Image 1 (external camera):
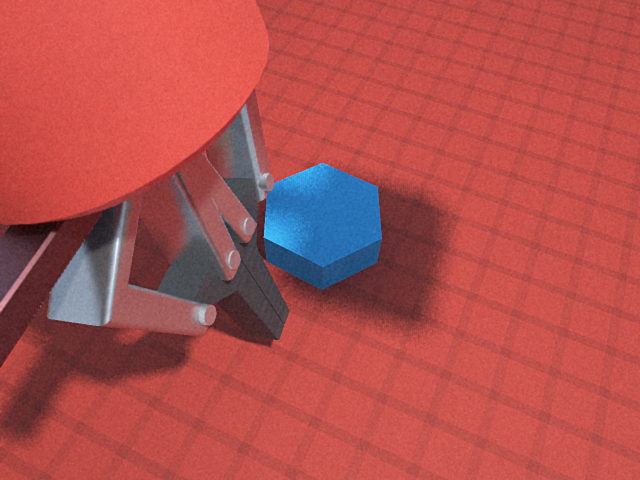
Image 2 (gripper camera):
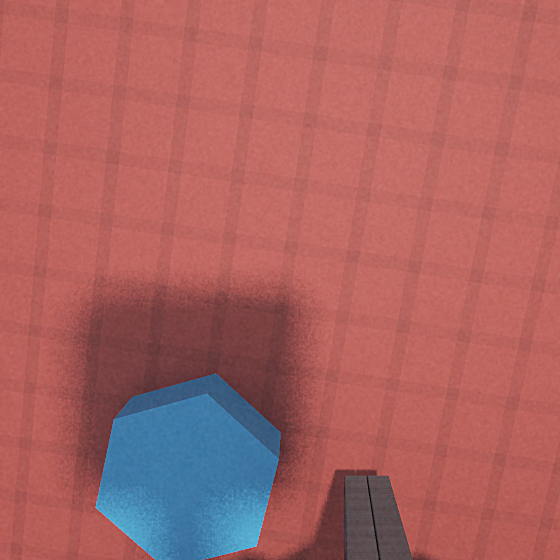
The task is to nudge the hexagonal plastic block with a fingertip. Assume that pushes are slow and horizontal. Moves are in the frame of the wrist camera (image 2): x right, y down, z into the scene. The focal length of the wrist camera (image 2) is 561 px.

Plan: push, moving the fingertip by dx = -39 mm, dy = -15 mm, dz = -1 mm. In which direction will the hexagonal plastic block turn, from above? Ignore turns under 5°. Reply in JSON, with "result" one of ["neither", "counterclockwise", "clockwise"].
{"result": "counterclockwise"}
